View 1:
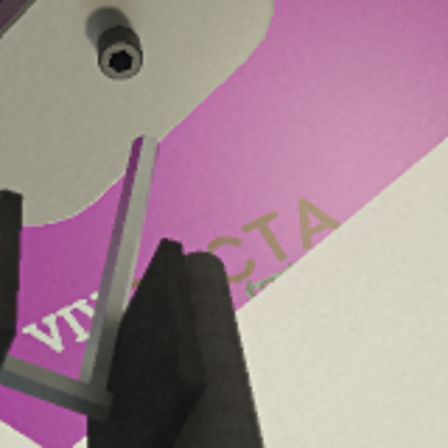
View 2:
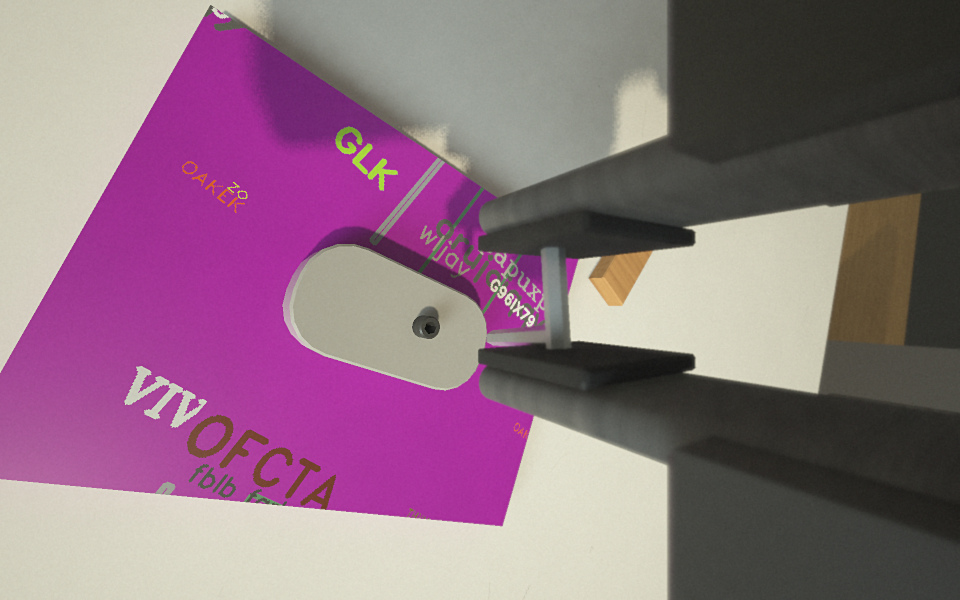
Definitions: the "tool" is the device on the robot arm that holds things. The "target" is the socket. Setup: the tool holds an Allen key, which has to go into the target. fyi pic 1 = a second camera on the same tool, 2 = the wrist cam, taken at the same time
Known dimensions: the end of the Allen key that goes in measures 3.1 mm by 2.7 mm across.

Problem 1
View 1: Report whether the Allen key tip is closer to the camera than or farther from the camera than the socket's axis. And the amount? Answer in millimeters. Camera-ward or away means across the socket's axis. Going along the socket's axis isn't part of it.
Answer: closer, 1 mm

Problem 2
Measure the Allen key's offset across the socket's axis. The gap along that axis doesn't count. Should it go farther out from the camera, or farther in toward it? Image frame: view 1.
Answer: Farther out from the camera, 1 mm.

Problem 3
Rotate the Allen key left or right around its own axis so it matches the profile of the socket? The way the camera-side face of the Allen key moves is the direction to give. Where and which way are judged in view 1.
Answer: right

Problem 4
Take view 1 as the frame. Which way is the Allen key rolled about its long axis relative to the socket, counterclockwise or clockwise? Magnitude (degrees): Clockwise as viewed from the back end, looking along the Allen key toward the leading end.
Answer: counterclockwise, 22°

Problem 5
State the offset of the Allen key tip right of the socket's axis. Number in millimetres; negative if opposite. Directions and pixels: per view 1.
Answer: 2

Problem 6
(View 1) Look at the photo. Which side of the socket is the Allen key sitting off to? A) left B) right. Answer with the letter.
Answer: B

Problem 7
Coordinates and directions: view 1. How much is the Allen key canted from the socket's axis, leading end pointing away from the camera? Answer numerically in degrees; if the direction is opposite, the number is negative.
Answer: -15

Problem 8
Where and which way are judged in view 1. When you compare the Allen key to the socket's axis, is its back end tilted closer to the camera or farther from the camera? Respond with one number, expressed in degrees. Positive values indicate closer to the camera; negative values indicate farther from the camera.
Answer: -15

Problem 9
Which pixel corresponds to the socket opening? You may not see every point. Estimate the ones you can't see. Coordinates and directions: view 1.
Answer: (120, 61)

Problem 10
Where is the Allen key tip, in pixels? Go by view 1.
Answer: (146, 143)

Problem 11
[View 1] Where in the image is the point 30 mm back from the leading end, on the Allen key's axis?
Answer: (95, 381)

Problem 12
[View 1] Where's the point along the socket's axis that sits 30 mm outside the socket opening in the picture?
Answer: (138, 184)

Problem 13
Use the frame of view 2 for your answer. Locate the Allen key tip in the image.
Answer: (492, 337)

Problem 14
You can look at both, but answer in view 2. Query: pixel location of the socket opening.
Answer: (430, 327)

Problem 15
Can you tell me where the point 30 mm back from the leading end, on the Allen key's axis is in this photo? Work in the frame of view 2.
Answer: (551, 336)

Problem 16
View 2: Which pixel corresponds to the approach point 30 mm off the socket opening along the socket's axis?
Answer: (502, 337)

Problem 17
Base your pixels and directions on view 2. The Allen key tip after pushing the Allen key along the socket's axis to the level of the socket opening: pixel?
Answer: (437, 329)

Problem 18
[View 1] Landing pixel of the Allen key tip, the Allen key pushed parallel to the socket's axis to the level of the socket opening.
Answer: (131, 49)

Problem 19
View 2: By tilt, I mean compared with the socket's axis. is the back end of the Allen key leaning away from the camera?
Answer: no

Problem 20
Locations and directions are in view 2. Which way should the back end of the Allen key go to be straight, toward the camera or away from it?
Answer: Away from the camera, by 21°.
